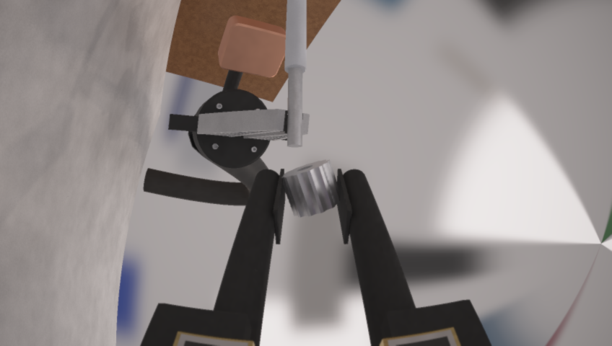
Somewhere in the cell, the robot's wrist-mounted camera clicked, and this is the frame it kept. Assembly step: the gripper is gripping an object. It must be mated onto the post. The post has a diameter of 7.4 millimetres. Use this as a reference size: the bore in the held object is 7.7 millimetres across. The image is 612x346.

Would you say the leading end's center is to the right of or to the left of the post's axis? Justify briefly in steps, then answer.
Leading end at (304, 168), post at (294, 145)
Gap along the axis ≈ 11.2 mm
Pushed straight on, it lands at (304, 144)
Its miss has a component of 10.1 px to the right
Scale that way ≈ 2.12 px/mm
Offset = 10.1 / 2.12 = 4.8 mm
Answer: Right
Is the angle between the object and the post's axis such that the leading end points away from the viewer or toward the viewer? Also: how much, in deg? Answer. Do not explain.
Toward, 14°
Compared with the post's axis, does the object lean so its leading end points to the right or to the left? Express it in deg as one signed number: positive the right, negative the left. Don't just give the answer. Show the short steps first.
Leading end at (304, 168)
10 mm back along its center line: (311, 188)
If it were straight, that would be at (304, 190)
The difference has a component of 7.0 px to the right
At about 2.17 px/mm, that's 7.0 / 2.17 = 3.2 mm
Its tail end leans asin(3.2 / 10) = 19° that way, so its leading end points to the left
Answer: -19
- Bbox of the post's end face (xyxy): [287, 144, 302, 147]
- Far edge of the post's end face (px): (294, 147)
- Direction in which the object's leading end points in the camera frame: [-0.32, -0.94, -0.15]
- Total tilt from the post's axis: 23°
